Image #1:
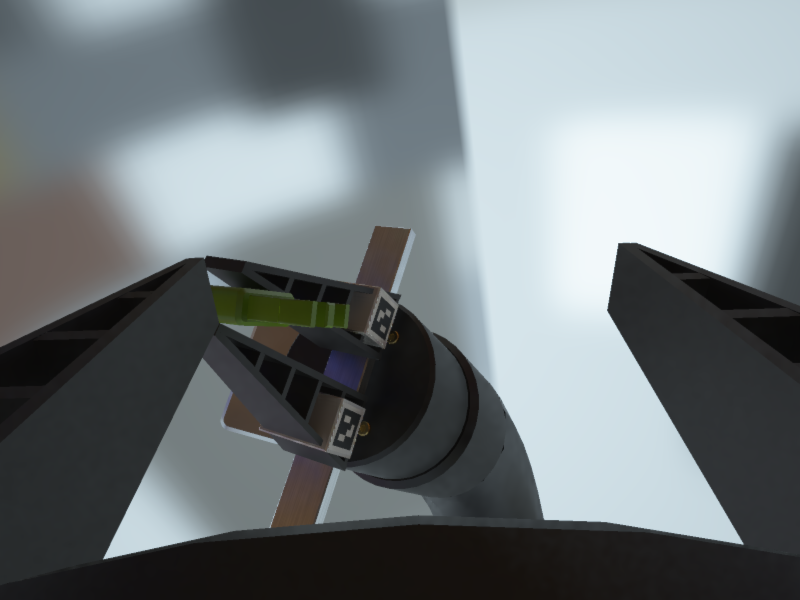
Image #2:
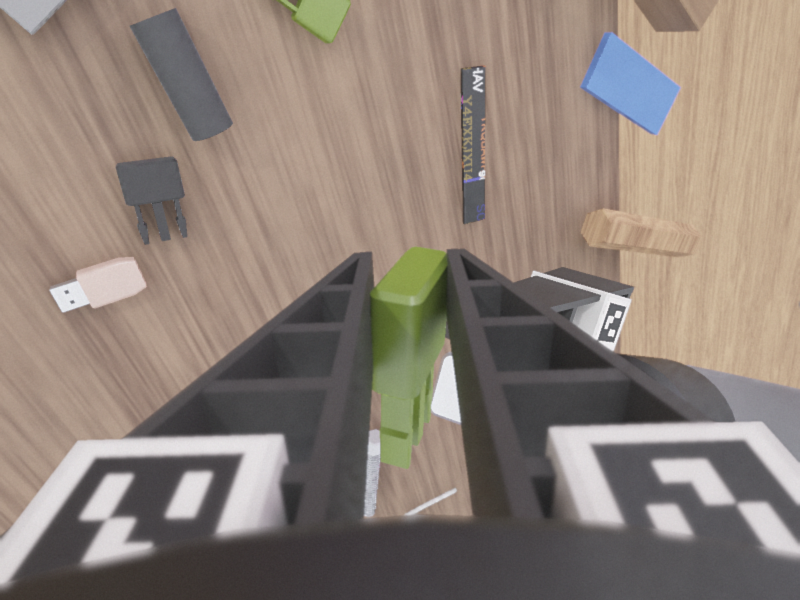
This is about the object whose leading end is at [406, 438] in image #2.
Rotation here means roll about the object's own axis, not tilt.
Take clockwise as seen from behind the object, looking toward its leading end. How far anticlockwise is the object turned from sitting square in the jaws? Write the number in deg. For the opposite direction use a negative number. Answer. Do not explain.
-19
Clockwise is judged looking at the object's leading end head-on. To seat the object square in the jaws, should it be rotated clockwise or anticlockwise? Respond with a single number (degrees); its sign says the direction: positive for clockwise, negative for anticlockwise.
19
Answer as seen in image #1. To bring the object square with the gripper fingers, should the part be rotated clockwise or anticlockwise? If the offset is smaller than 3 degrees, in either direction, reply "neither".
clockwise
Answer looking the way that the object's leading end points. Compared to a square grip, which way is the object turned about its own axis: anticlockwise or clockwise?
clockwise
